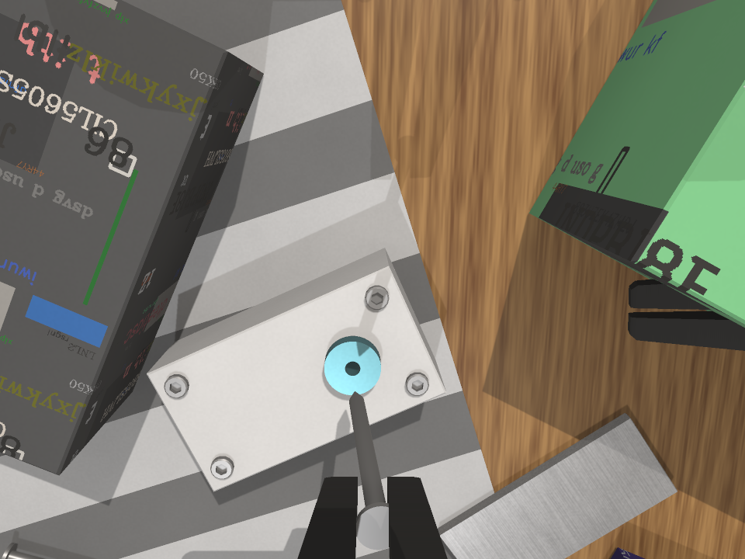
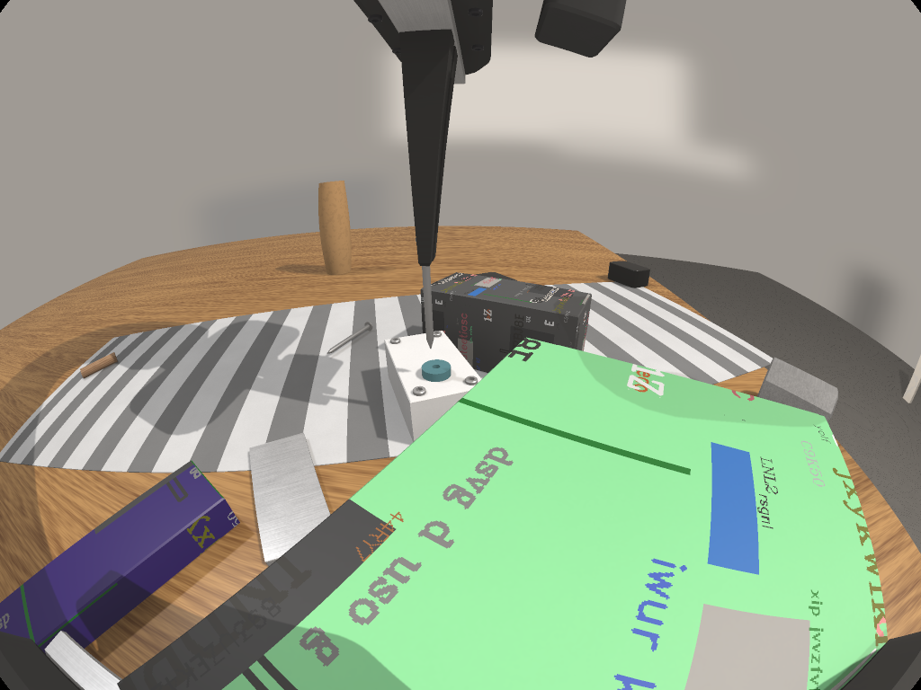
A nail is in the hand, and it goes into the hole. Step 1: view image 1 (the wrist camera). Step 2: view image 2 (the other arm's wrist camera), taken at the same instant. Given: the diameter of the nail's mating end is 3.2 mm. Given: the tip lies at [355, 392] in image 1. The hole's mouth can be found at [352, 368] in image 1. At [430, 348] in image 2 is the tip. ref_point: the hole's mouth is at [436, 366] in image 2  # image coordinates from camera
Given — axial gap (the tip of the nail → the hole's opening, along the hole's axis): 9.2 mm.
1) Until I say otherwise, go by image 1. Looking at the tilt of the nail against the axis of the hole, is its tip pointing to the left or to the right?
left
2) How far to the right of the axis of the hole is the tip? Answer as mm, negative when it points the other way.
1
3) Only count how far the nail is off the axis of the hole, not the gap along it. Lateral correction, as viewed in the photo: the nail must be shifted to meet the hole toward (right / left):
Left
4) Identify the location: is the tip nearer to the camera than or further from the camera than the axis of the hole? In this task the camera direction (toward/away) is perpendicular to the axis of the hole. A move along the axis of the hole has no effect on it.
further
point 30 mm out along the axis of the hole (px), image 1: [351, 427]
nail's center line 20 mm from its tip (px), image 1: [362, 434]
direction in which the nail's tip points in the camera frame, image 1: [-0.10, -0.22, 0.97]
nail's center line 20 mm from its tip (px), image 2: [428, 307]
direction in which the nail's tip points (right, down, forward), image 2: [0.01, 0.86, 0.51]
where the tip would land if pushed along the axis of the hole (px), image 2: [431, 367]
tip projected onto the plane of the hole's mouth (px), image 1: [355, 376]
